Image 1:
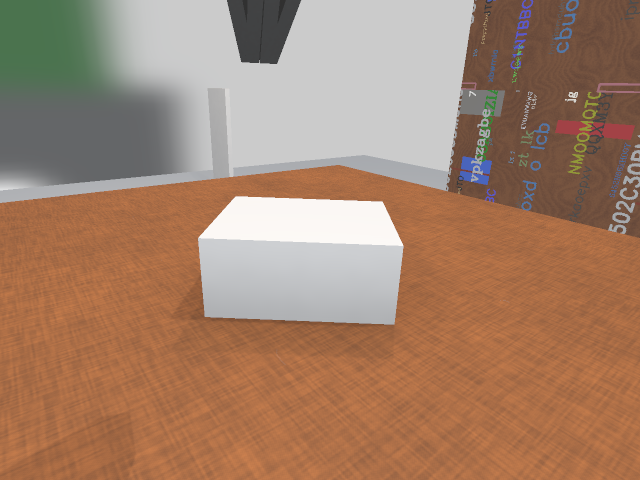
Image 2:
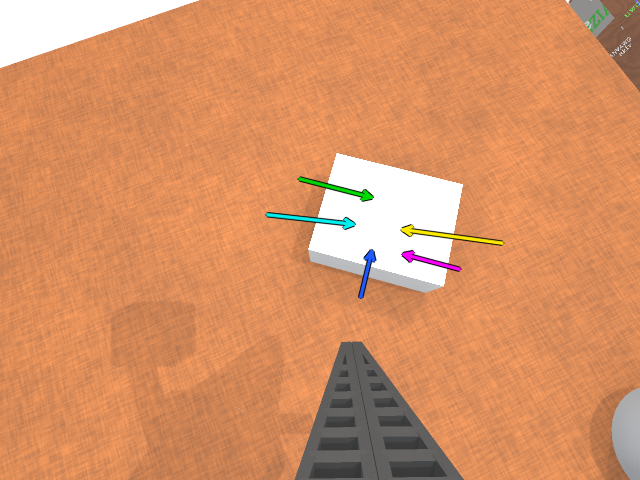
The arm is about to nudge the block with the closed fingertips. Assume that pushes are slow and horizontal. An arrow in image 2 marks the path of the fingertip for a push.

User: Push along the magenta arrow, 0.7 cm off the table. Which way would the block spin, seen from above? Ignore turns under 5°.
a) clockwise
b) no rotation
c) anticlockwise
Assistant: a
